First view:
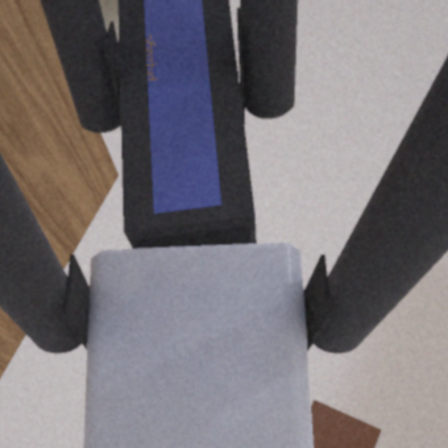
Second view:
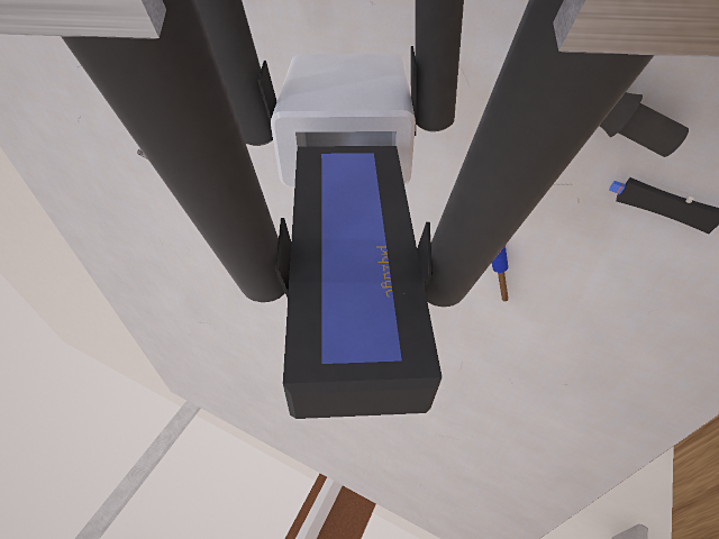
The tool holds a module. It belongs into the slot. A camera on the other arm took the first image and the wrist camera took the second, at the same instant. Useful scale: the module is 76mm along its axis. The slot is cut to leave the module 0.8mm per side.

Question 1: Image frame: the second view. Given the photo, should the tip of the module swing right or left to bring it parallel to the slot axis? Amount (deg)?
right, 4.2°

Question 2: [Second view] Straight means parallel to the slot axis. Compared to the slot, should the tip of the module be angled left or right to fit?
Right.

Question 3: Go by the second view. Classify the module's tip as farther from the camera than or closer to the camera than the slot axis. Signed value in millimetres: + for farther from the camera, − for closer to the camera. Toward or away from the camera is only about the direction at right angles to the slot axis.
-0.1

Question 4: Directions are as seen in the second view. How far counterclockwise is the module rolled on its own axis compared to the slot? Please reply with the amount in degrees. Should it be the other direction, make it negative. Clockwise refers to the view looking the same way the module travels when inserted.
-2.3

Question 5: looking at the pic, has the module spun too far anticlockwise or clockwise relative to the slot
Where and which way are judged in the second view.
clockwise

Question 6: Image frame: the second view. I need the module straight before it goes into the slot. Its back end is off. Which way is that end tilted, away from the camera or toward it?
Away from the camera.
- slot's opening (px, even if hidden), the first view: (194, 266)
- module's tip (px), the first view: (193, 244)
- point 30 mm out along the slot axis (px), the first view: (193, 146)
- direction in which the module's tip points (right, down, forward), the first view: [0.07, 0.94, -0.33]
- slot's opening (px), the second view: (346, 155)
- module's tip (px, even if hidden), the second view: (346, 163)
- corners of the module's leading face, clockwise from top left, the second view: (302, 147), (390, 147), (388, 177), (305, 178)
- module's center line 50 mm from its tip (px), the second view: (355, 295)
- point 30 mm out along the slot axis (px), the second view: (343, 213)
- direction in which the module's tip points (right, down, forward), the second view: [-0.06, -0.76, 0.65]
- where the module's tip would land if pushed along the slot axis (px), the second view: (347, 154)
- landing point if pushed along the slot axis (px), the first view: (193, 266)
